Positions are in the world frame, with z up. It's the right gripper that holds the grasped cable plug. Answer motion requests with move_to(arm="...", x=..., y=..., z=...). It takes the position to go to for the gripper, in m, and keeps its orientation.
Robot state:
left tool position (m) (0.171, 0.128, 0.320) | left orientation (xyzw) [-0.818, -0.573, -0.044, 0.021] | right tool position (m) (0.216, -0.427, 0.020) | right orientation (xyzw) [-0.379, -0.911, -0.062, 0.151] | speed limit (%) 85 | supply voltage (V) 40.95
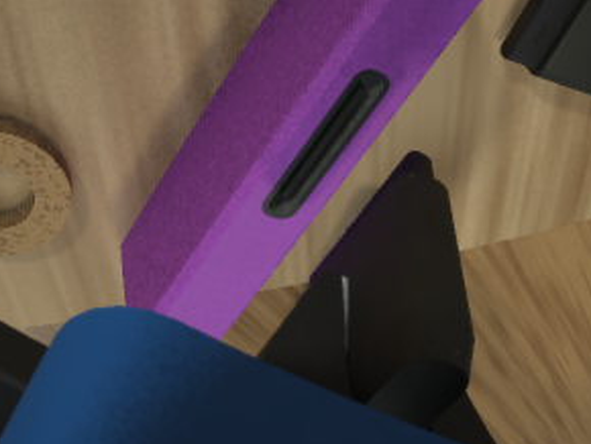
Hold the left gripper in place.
move_to(arm="left", x=0.171, y=0.128, z=0.320)
